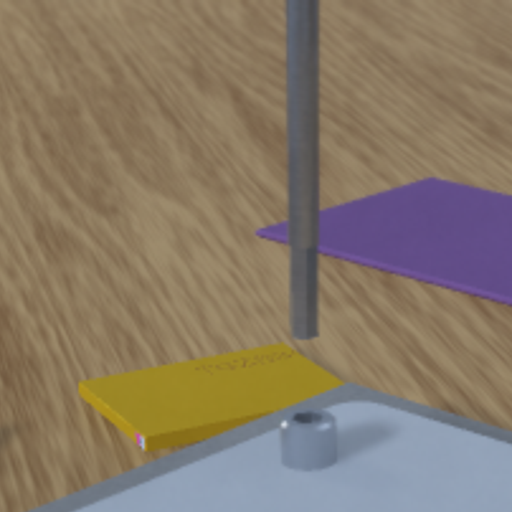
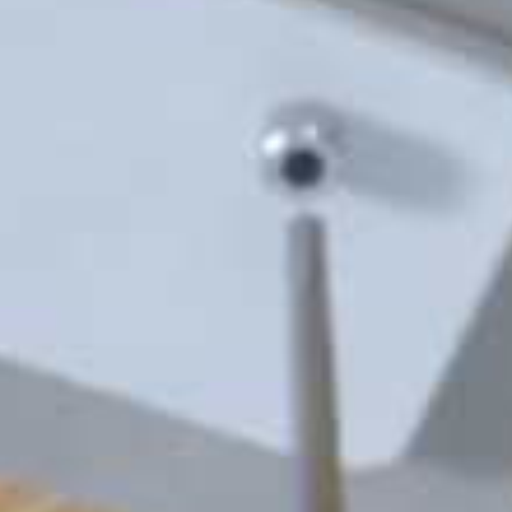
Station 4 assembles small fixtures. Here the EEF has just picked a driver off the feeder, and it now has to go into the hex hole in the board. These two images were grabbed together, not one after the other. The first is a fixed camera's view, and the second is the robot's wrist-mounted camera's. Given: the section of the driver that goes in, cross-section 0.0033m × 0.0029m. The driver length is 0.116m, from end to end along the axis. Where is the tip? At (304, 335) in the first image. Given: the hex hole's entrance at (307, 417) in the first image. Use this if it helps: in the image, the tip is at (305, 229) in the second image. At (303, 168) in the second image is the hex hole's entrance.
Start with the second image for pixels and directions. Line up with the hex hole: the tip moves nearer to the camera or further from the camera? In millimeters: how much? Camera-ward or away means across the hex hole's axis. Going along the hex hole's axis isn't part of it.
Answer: 0.1 mm further
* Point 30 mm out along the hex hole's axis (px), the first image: (297, 139)
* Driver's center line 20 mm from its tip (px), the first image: (303, 146)
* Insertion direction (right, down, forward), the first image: [0.01, 0.86, 0.51]
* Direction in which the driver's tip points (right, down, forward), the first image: [-0.02, 0.86, 0.51]
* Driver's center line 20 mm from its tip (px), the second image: (312, 383)
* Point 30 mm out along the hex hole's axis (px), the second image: (309, 383)
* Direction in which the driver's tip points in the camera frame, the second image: [-0.05, -0.67, 0.74]
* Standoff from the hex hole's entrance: 9.3 mm
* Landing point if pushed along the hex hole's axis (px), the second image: (303, 167)
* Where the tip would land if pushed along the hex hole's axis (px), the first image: (307, 417)
